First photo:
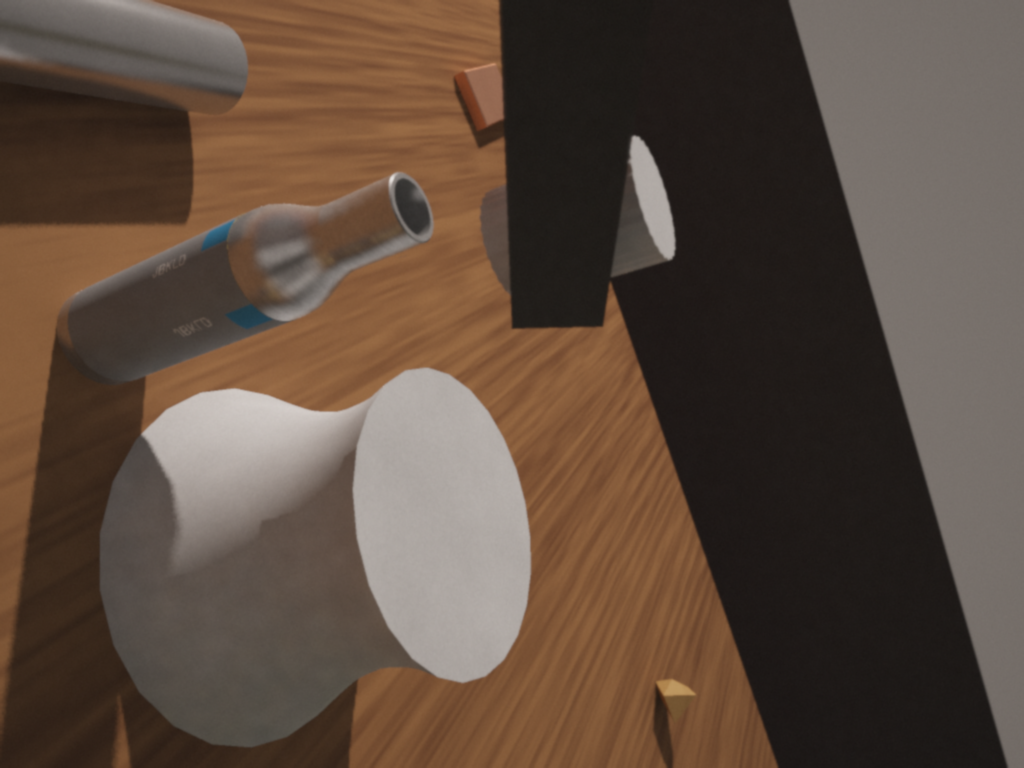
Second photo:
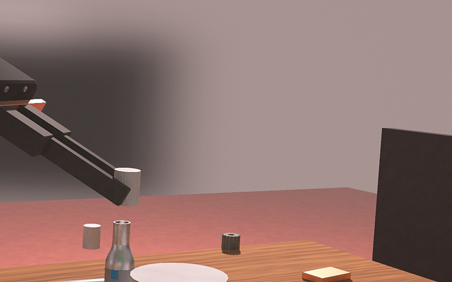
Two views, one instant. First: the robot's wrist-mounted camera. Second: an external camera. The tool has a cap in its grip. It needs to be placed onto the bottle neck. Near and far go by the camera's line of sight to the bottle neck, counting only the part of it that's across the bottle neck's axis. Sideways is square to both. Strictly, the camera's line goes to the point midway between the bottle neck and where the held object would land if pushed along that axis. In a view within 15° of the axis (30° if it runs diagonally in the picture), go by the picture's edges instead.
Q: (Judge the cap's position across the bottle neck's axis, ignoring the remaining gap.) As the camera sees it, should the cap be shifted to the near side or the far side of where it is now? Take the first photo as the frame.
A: the far side
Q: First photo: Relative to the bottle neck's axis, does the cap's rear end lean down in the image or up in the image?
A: down
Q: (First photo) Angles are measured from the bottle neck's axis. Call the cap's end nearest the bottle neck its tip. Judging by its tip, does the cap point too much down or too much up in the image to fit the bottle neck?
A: up
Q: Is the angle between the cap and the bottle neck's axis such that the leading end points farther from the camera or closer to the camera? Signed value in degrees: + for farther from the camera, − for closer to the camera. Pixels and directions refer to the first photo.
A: 0
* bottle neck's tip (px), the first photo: [412, 207]
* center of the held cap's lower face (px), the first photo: [509, 246]
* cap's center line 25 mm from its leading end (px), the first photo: [648, 200]
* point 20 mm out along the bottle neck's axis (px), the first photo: [507, 167]
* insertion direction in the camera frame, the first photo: [-0.86, 0.24, 0.44]
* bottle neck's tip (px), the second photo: [122, 222]
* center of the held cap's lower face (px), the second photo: [125, 203]
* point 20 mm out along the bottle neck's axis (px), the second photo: [123, 196]
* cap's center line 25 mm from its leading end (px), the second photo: [127, 171]
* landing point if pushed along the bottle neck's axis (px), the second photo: [124, 225]
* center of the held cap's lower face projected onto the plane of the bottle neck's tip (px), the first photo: [427, 276]
